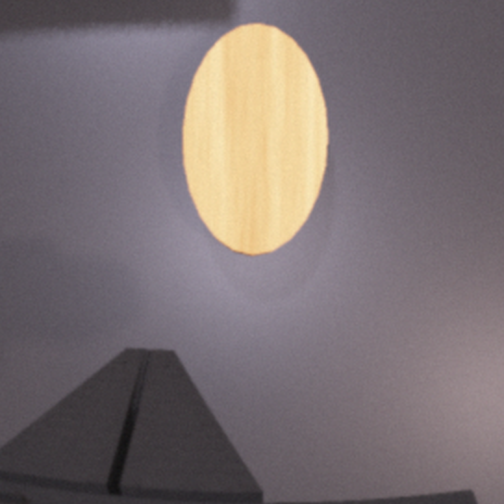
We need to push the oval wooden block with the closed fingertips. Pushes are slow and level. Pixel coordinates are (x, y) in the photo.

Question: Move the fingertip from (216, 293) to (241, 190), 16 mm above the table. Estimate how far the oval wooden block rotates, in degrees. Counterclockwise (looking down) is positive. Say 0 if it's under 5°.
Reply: 0
